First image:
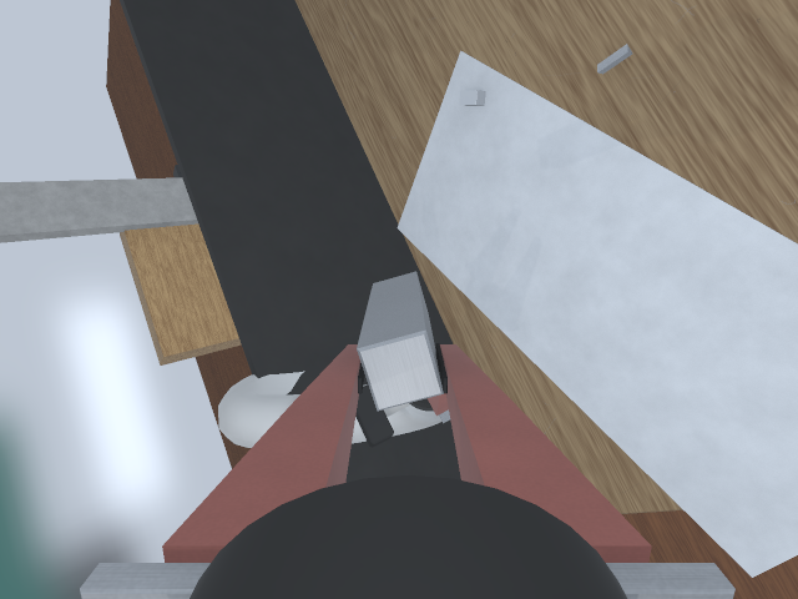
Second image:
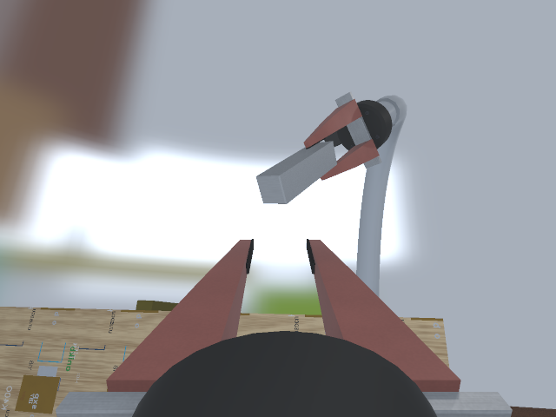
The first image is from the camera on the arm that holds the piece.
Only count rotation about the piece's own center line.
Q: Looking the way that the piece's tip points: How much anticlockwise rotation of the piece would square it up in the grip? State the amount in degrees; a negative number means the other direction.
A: -16
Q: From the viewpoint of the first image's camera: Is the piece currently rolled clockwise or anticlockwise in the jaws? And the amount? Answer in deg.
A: 16 degrees anticlockwise
